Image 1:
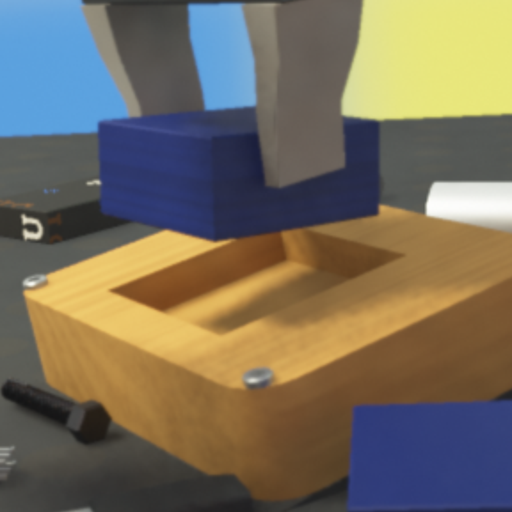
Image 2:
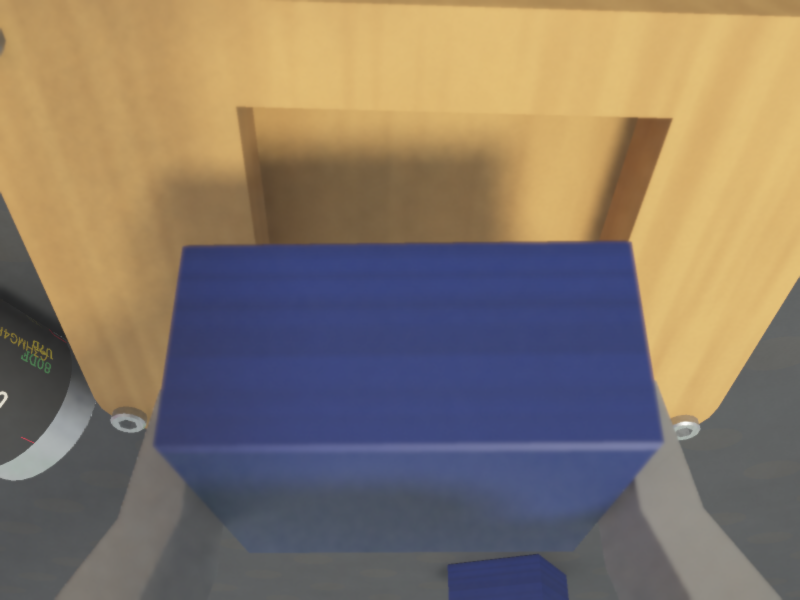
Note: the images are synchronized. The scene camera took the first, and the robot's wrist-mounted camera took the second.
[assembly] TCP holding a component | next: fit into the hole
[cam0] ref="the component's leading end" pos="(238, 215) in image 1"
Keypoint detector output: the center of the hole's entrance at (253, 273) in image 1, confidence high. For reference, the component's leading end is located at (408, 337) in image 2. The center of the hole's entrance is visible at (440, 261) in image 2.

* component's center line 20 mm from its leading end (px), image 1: (236, 136)
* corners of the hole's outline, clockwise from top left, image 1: (106, 290), (279, 222), (407, 255), (220, 336)
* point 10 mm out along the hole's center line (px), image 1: (245, 237)
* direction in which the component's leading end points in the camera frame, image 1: [0.02, 0.99, 0.16]
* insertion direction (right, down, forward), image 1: [0.19, 0.94, 0.27]
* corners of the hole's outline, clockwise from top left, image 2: (235, 106), (673, 118), (582, 369), (272, 364)
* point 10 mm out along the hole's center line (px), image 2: (442, 310)
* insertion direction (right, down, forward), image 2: [-0.01, -0.76, 0.65]
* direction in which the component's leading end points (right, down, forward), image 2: [0.00, -0.88, 0.48]
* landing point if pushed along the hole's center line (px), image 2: (406, 243)
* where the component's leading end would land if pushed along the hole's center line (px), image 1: (252, 282)
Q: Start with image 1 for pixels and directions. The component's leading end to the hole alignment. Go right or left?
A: right
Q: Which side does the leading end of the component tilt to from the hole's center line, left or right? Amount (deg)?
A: left, 10 degrees
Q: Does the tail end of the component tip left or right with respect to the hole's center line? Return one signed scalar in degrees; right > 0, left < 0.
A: 10
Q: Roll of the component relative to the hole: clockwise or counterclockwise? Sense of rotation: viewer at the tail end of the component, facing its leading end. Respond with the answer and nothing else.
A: counterclockwise
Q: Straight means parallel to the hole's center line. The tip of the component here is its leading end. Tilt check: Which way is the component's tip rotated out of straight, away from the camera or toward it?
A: The tip is rotated 6° toward the camera.
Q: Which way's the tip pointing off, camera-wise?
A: Toward the camera.
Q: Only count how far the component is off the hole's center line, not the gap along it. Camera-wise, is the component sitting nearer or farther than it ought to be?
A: nearer
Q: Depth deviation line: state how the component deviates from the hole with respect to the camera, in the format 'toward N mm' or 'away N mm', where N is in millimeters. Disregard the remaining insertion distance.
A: toward 6.7 mm
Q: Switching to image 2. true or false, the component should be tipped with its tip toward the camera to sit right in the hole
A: false
